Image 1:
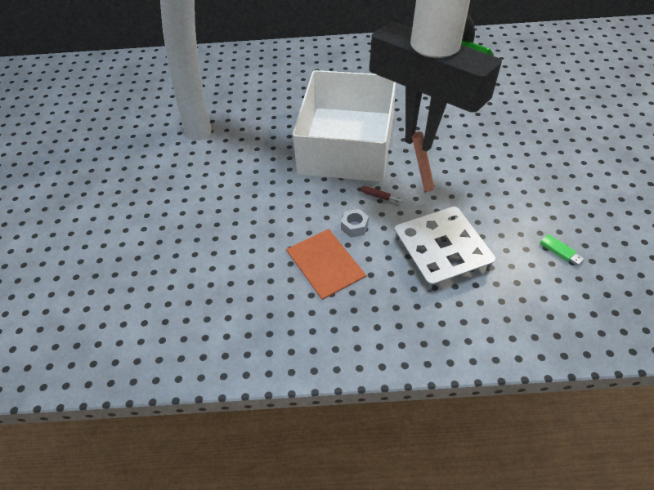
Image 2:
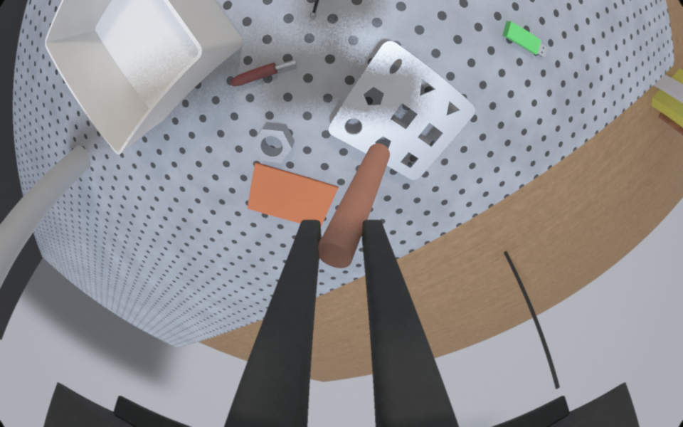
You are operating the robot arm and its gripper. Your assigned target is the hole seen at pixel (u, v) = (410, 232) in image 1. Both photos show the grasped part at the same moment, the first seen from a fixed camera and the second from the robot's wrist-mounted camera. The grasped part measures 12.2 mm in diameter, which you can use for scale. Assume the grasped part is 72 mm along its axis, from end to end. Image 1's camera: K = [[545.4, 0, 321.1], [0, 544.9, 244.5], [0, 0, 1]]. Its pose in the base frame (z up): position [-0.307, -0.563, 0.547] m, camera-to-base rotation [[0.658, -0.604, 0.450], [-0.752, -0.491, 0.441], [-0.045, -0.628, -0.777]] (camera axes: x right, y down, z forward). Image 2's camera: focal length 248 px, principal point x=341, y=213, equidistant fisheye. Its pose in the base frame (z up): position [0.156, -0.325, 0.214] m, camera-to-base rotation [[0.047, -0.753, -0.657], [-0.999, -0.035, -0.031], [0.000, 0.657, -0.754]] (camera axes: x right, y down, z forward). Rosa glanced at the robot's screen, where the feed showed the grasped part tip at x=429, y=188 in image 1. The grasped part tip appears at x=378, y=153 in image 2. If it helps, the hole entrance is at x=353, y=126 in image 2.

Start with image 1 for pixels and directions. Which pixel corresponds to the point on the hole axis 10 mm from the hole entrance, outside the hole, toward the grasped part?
x=411, y=226
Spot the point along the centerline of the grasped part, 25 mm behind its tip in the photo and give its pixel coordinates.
x=425, y=170
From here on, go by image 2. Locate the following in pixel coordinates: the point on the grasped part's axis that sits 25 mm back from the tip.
x=368, y=177
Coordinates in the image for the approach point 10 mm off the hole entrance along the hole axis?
x=354, y=131
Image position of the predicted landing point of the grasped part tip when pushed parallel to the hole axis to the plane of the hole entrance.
x=366, y=112
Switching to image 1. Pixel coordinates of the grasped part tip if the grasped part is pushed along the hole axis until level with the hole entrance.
x=422, y=229
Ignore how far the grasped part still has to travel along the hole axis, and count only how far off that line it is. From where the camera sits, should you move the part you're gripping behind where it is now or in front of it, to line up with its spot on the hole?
In front
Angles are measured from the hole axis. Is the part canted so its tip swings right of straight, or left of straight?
Right
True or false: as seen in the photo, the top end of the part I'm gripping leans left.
True
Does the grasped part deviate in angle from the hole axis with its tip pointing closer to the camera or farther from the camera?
closer
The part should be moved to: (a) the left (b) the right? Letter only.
a
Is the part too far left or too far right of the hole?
right
